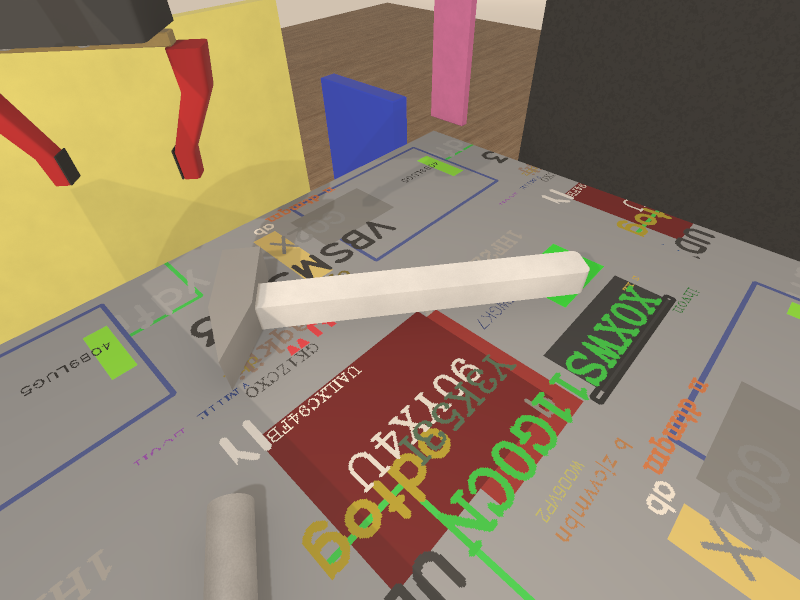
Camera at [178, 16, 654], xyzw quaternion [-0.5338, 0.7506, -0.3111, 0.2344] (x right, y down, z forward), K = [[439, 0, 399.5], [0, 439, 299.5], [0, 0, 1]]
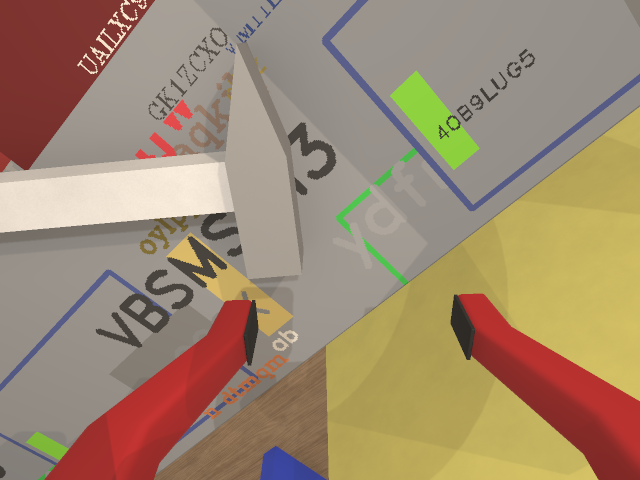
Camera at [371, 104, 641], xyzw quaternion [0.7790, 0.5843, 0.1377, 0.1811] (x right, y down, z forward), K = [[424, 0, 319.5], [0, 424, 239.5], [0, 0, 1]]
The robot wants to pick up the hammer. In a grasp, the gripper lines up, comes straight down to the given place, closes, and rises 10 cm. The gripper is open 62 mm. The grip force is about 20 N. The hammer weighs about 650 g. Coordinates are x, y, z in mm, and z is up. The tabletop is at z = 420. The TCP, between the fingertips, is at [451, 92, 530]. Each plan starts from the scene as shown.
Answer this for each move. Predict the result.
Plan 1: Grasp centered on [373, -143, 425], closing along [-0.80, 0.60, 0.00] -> A finger hits the hammer on the way in.
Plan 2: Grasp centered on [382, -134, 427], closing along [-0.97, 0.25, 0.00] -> It swings in the fingers, since they grip too far from its center of mass.
